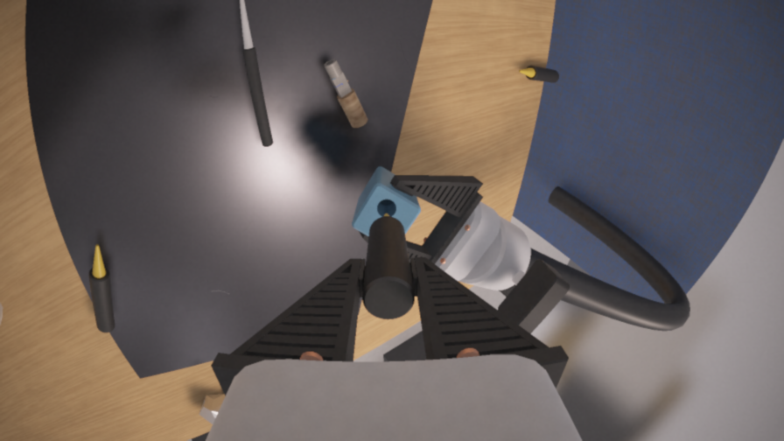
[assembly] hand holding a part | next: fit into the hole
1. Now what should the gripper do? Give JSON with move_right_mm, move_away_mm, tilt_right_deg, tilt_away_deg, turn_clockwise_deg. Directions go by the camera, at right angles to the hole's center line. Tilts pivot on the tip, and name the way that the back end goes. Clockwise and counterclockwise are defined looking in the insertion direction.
{"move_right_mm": 0.2, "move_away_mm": 0.0, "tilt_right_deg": 0, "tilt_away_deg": 0, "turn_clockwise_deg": 0}
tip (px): [386, 215]
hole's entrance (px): [386, 208]
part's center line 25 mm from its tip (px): [386, 231]
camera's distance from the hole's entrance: 21.0 cm
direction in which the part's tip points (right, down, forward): [-0.02, -0.35, 0.94]
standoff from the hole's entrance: 14 mm
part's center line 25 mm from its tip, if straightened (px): [386, 230]
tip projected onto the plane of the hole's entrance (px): [386, 208]
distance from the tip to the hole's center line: 0 mm
